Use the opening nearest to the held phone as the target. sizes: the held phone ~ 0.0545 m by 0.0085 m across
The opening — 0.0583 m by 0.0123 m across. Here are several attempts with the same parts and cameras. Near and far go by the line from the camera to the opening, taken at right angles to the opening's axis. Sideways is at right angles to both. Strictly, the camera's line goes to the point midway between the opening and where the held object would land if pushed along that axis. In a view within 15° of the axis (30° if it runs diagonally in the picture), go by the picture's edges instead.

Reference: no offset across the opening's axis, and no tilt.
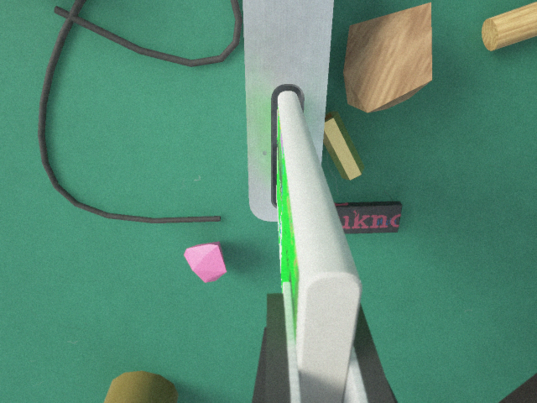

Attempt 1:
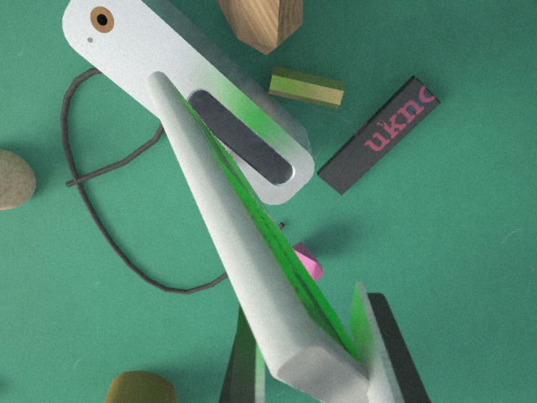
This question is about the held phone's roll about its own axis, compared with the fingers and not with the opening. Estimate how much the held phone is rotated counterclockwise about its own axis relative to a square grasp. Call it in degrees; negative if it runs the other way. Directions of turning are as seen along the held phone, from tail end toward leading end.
29
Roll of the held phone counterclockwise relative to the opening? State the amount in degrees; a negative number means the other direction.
-16

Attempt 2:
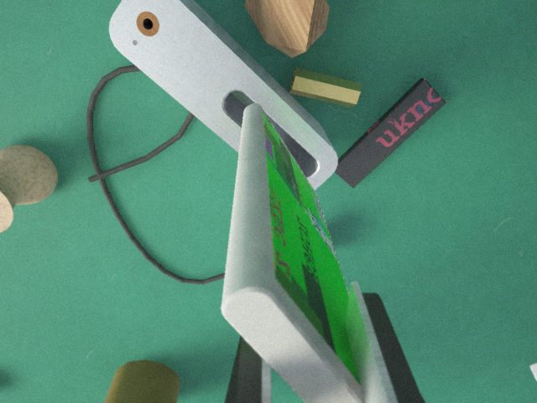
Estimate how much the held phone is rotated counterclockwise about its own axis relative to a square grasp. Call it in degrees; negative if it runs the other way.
32
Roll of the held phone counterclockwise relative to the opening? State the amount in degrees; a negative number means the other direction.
-15
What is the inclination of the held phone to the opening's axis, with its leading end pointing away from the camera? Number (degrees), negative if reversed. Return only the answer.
0

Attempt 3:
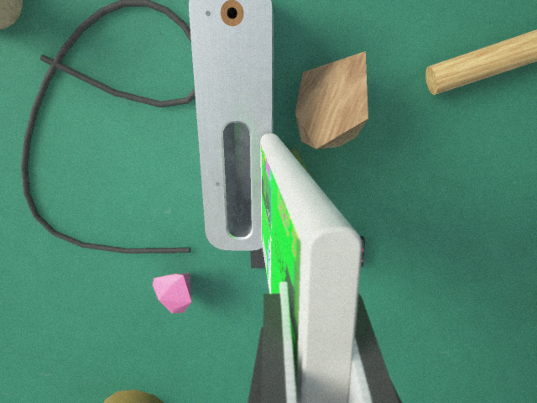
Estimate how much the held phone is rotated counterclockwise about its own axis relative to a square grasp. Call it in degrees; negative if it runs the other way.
0
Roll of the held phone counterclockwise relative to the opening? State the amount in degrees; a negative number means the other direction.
0
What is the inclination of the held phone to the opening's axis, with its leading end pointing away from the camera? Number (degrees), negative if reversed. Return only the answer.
6
